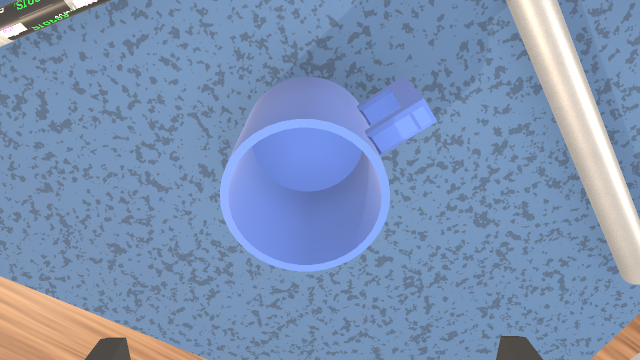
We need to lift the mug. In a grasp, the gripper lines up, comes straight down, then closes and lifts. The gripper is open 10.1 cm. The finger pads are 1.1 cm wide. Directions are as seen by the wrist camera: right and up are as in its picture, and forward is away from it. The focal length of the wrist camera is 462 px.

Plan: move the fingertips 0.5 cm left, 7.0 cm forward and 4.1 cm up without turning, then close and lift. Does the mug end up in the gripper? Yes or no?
Yes
